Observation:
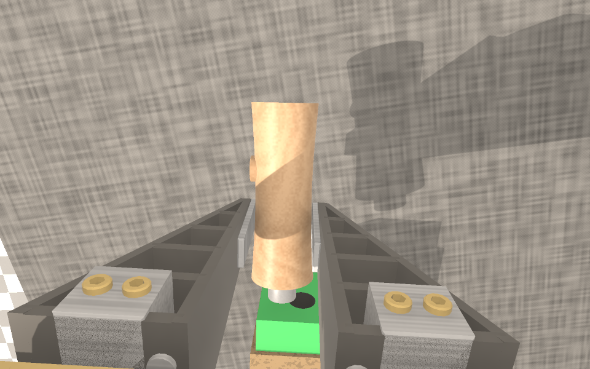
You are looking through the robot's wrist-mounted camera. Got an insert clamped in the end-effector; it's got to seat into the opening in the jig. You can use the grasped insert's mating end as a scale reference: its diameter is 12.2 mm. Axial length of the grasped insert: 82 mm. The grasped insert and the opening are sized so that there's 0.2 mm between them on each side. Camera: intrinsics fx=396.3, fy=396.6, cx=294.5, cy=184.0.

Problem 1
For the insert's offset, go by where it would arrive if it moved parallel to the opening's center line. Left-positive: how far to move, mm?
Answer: -9 mm

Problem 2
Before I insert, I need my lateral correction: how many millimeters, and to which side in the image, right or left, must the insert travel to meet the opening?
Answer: 9 mm, right

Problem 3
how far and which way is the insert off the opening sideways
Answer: 9 mm left

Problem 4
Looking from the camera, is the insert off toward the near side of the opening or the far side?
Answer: Near side

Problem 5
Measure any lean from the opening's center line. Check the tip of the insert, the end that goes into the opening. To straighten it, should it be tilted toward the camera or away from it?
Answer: Away from it

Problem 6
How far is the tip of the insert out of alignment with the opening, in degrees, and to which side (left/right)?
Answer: 2 degrees, right

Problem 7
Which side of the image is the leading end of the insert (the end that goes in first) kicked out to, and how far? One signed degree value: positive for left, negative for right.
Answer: -2°

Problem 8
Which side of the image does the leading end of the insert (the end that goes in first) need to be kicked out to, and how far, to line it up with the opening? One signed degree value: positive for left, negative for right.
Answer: 2°
